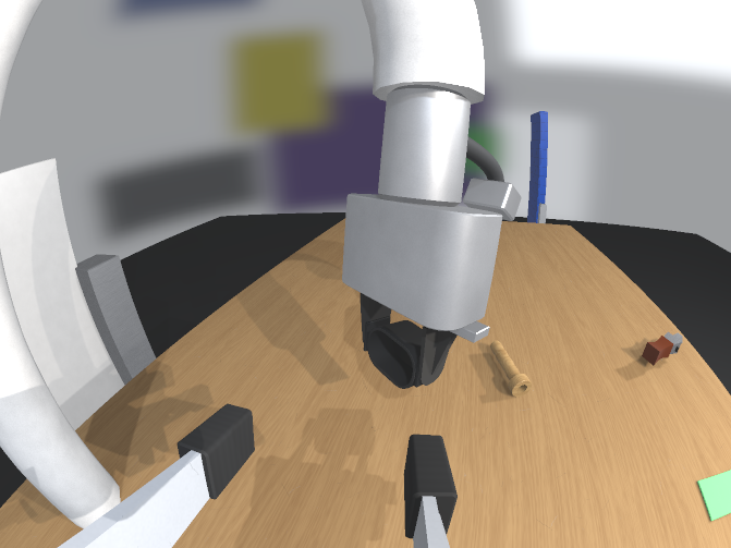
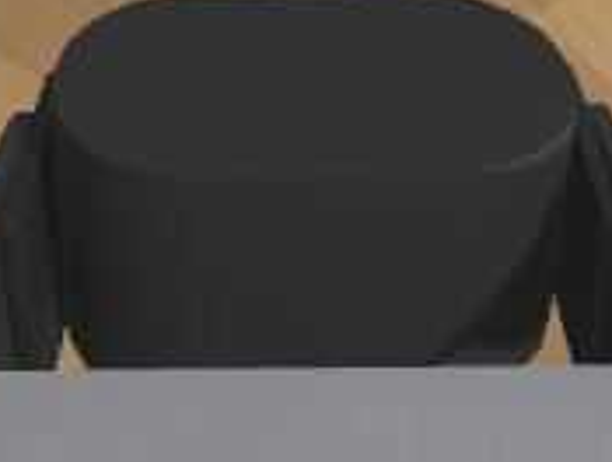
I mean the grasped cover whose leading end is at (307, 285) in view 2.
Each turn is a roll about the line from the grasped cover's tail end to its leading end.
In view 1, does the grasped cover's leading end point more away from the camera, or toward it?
Toward

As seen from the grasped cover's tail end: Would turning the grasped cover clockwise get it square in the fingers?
Yes
